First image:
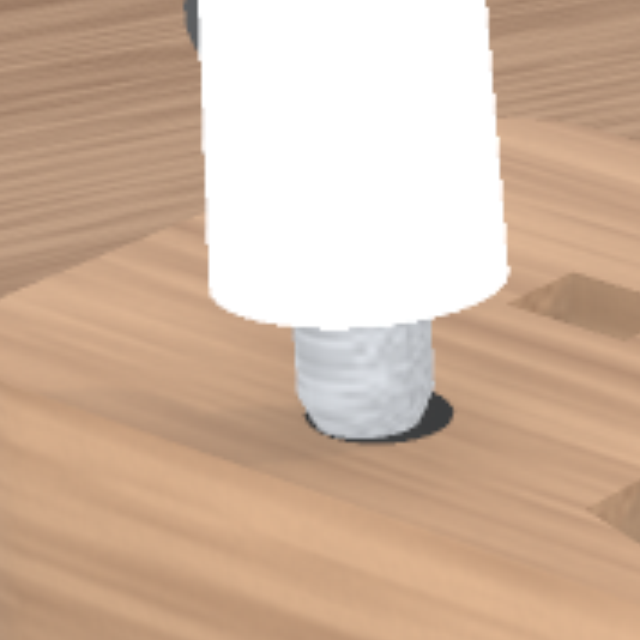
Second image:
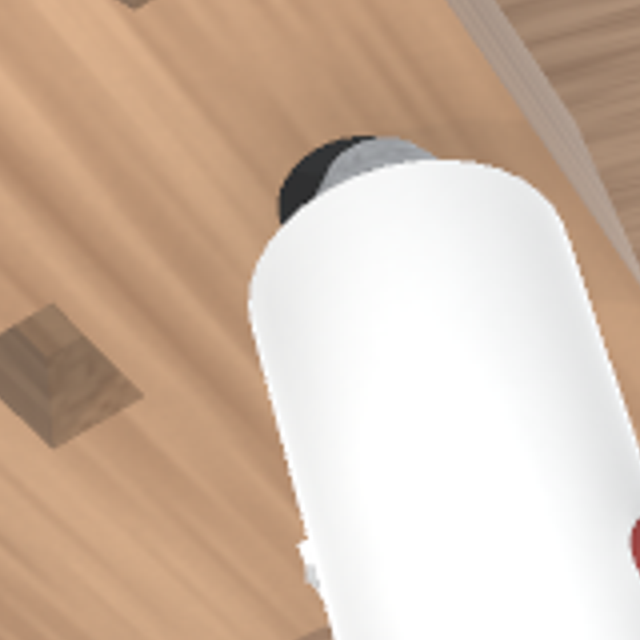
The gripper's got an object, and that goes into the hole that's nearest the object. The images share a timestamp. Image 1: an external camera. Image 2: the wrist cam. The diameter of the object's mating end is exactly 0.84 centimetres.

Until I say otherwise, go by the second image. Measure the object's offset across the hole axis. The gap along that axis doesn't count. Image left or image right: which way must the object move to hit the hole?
Image left

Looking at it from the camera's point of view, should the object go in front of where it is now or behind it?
behind

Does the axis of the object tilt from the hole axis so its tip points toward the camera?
Yes

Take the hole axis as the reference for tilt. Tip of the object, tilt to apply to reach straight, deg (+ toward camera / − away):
-5°
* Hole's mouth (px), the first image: [379, 413]
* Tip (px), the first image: [367, 420]
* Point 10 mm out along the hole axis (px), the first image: [377, 264]
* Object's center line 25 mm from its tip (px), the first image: [343, 28]
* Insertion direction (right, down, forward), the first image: [-0.03, 0.92, 0.40]
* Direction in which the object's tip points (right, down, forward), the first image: [0.03, 0.94, 0.33]
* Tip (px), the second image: [377, 179]
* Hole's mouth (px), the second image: [354, 200]
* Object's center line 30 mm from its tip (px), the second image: [497, 578]
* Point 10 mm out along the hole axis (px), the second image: [384, 306]
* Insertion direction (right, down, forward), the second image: [-0.13, -0.65, 0.75]
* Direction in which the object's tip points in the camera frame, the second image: [-0.15, -0.71, 0.69]
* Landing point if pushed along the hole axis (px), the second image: [376, 175]
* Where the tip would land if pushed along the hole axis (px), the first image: [367, 426]

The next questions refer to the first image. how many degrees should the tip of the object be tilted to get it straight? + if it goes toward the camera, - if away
-4°

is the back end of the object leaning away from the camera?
yes
